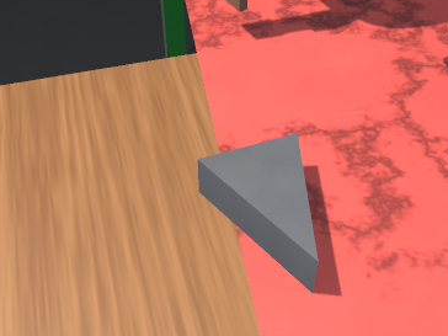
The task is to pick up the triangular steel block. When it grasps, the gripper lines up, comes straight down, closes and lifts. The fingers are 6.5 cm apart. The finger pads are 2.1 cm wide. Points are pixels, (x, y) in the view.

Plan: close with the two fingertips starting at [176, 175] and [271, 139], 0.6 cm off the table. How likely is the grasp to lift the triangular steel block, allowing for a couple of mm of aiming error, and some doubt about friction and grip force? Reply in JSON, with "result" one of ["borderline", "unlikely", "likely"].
{"result": "unlikely"}
